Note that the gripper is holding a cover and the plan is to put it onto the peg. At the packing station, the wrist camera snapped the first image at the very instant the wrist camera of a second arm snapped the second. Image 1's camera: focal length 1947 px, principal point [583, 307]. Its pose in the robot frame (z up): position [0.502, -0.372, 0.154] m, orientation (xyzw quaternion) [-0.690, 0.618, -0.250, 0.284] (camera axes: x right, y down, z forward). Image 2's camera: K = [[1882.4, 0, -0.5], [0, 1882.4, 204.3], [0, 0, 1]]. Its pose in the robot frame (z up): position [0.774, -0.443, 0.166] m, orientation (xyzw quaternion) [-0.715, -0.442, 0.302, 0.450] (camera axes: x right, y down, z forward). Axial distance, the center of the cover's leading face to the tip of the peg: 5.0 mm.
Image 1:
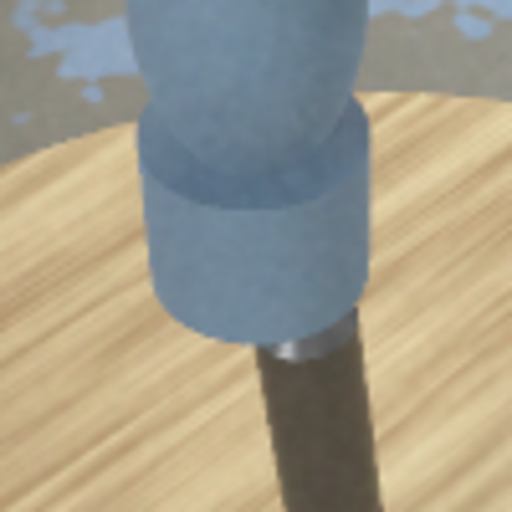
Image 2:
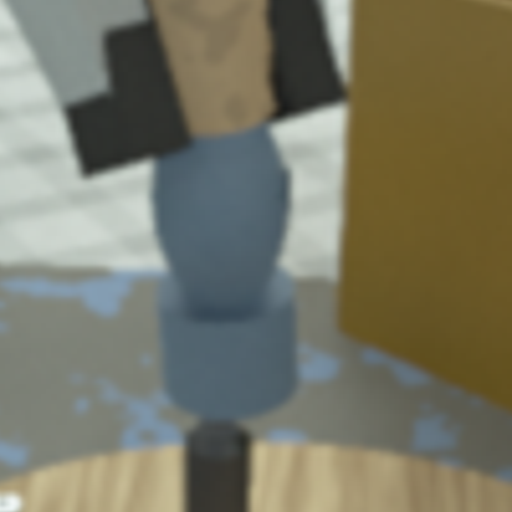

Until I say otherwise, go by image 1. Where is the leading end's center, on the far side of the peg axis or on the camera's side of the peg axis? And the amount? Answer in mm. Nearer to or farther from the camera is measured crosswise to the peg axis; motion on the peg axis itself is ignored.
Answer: camera's side, 0.3 mm
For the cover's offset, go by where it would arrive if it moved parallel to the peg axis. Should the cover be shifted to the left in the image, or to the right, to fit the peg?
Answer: It should be shifted to the right.
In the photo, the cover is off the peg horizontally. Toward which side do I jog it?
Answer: The right side
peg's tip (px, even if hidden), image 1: [302, 307]
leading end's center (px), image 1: [260, 268]
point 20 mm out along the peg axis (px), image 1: [271, 108]
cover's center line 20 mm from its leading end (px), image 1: [250, 60]
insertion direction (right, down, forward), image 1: [0.01, 0.70, 0.71]
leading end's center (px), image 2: [230, 384]
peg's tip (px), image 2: [218, 428]
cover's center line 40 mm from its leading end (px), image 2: [211, 83]
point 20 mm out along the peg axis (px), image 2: [220, 282]
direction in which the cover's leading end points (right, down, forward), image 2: [0.11, 0.89, 0.45]
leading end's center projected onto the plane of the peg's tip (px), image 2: [230, 419]
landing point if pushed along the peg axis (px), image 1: [268, 314]
